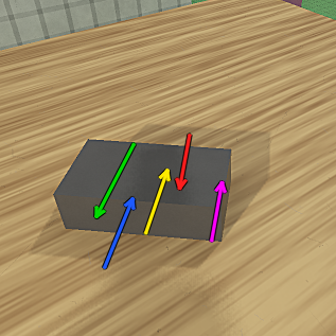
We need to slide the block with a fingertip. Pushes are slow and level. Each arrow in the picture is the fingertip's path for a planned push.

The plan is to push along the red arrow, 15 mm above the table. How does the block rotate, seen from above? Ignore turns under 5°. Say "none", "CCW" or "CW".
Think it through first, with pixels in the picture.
The push goes from (189, 135) to (179, 188).
In the picture, it goes mostly down.
The center of mass is at (151, 187).
The push's line passes right of the center of mass.
Pushing down, right of the center of mass, turns it clockwise.
Answer: CW
